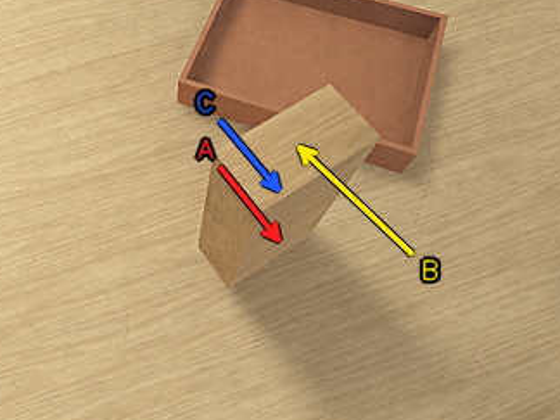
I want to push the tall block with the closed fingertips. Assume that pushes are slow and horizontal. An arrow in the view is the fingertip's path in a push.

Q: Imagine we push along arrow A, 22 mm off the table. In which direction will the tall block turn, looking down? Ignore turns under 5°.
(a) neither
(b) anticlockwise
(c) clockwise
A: c
